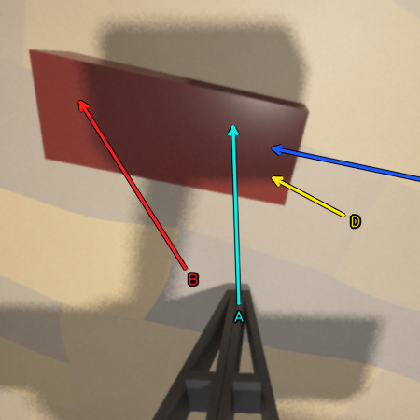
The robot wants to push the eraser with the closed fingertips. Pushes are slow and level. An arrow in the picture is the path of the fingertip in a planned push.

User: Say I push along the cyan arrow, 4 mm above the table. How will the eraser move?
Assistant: It slides, and turns counterclockwise by about 35° (seen from above).
